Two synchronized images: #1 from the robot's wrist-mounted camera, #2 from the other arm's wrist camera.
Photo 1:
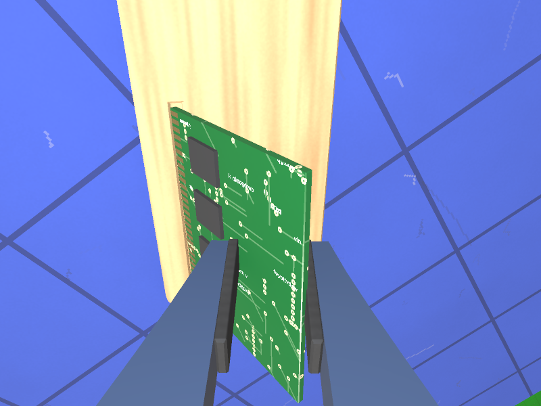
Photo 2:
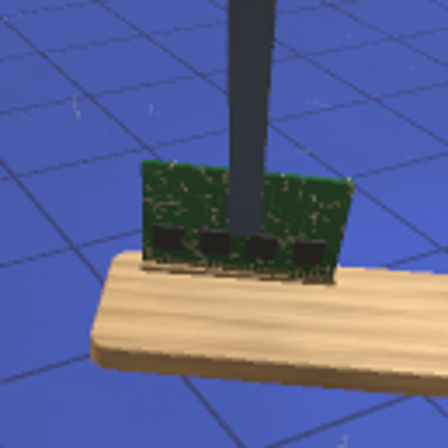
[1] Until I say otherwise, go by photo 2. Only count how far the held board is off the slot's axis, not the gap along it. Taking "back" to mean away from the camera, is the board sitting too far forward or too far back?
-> too far back
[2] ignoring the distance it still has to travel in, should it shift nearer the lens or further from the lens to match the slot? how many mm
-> nearer the lens, 0.7 mm
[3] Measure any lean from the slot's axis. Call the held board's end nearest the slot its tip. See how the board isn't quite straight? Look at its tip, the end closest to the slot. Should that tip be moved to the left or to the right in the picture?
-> Right
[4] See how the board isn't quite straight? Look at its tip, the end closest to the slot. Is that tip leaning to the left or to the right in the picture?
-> Left
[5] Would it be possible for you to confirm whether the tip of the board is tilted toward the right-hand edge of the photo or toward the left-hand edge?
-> It is tilted toward the left-hand edge.
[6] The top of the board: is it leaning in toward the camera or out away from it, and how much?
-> In toward the camera, 25 degrees
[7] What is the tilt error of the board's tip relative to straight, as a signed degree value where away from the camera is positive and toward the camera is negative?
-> +25°
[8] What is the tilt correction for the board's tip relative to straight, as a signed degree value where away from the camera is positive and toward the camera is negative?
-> -25°
